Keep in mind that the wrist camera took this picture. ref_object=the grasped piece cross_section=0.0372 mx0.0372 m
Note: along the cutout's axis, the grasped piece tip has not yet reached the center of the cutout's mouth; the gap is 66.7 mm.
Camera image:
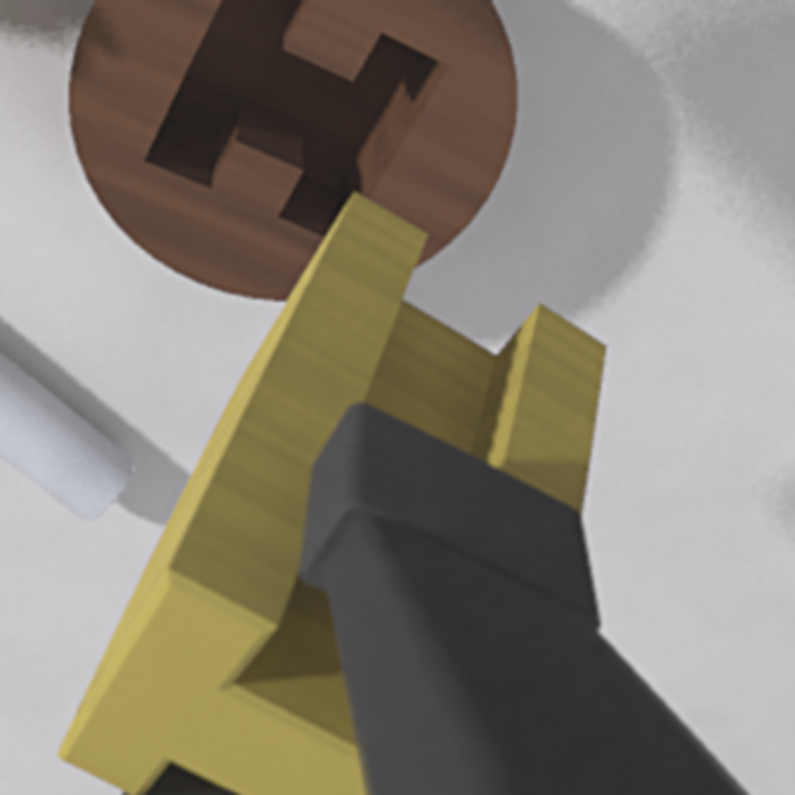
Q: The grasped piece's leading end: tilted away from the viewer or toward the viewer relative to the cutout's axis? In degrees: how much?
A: toward, 5°
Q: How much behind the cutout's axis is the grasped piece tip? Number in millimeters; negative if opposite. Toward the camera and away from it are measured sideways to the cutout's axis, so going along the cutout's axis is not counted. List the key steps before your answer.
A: Leading end at [414, 359], cutout at [293, 111]
Gap along the axis ≈ 66.7 mm
Pushed straight in, it lands at [381, 179]
Its miss has a component of 76.7 px away from the viewer
Scale that way ≈ 5.11 px/mm
Offset = 76.7 / 5.11 = 15.0 mm
So: 15.0
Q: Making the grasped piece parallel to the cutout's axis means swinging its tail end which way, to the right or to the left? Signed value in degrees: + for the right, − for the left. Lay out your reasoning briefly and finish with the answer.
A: Leading end at [414, 359]
50 mm back along its center line: [318, 633]
If it were straight, that would be at [454, 607]
The difference has a component of 138.0 px to the left
At about 9.67 px/mm, that's 138.0 / 9.67 = 14.3 mm
Its tail end leans asin(14.3 / 50) = 17° that way, so its leading end points to the right
So: 17
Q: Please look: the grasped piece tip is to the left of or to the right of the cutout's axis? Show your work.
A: Leading end at [414, 359], cutout at [293, 111]
Gap along the axis ≈ 66.7 mm
Pushed straight in, it lands at [381, 179]
Its miss has a component of 80.0 px to the right
Scale that way ≈ 5.63 px/mm
Offset = 80.0 / 5.63 = 14.2 mm
So: right
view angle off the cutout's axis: 18°
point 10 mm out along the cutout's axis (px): [293, 128]
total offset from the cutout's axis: 20.7 mm
